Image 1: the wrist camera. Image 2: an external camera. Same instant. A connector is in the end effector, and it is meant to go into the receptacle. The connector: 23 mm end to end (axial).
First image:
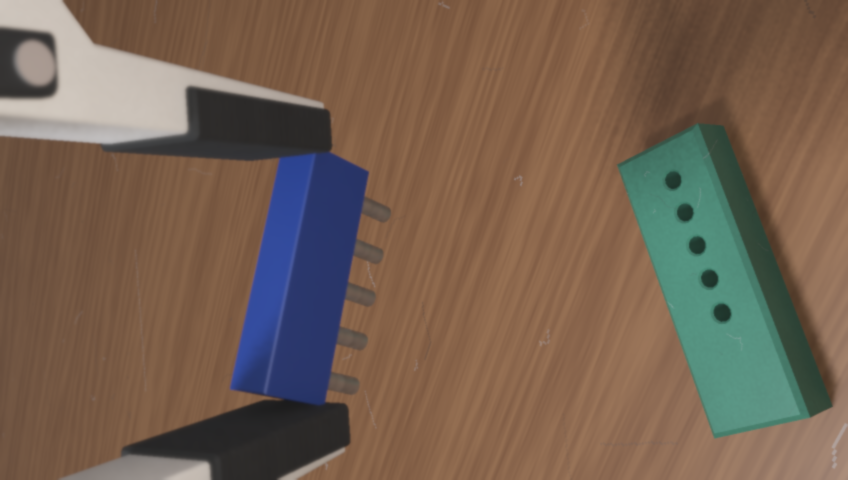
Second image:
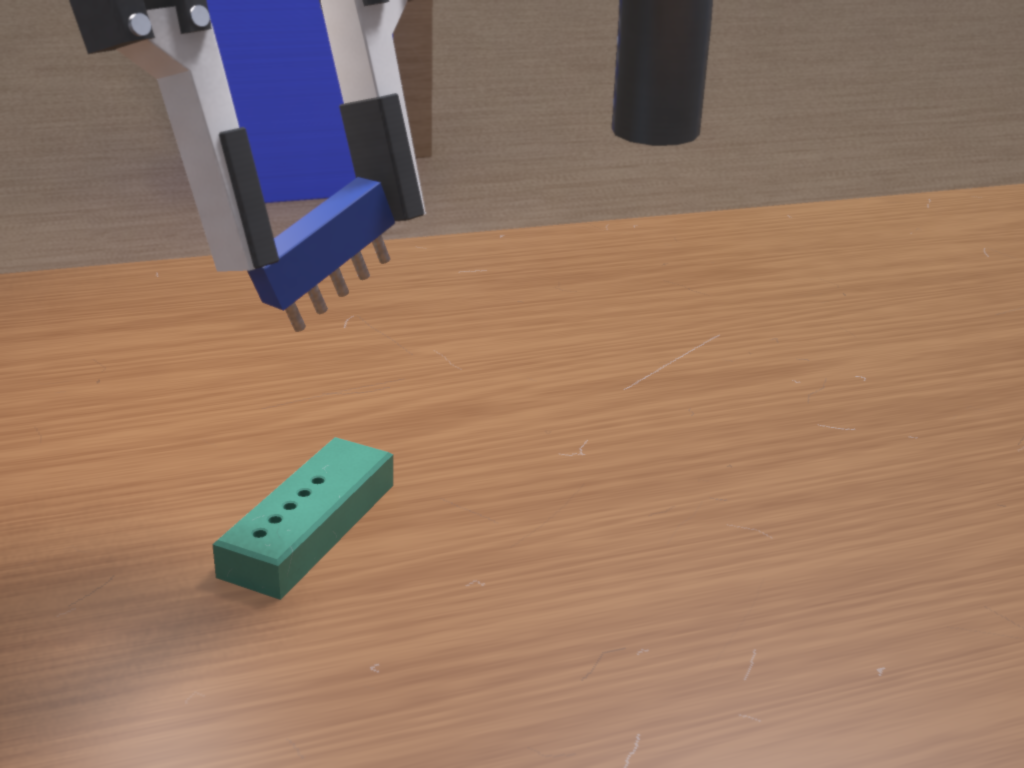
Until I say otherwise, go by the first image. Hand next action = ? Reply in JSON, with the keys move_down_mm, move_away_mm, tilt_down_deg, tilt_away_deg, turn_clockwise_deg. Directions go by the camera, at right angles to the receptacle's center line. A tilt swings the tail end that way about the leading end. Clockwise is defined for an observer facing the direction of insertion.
{"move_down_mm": -2.7, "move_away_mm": -23.6, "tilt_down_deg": 18, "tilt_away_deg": 7, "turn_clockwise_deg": -19}
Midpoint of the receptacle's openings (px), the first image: [696, 245]
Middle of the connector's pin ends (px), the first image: [369, 298]
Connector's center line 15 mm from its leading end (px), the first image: [309, 278]
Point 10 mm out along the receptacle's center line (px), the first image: [673, 247]
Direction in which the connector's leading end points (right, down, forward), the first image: [0.63, 0.28, 0.73]
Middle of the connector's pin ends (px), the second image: [343, 293]
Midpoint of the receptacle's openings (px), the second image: [289, 505]
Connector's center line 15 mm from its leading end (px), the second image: [324, 247]
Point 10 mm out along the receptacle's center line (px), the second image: [288, 478]
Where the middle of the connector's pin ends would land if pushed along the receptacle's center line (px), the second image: [351, 530]
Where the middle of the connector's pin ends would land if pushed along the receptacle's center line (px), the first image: [609, 267]
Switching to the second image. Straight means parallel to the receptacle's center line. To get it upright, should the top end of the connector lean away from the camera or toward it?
away
